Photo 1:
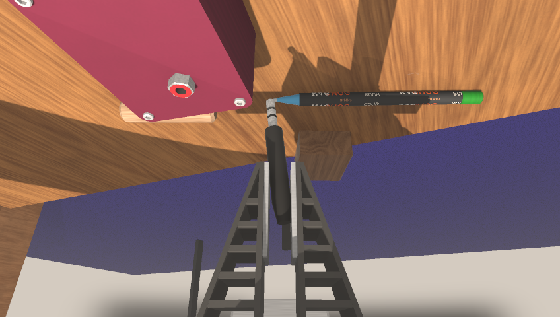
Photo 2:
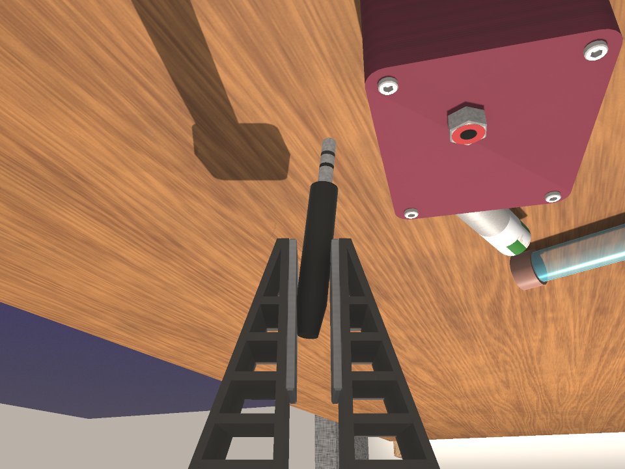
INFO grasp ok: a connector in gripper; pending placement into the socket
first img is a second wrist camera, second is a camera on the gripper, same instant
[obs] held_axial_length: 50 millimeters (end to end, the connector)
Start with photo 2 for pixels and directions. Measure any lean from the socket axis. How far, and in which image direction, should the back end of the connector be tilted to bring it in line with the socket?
6° to the right

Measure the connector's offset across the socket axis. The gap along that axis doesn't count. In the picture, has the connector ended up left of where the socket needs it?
Yes

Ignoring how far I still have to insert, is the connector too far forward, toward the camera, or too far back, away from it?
It's too far forward.

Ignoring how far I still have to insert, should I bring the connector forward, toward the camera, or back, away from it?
I should bring it back.
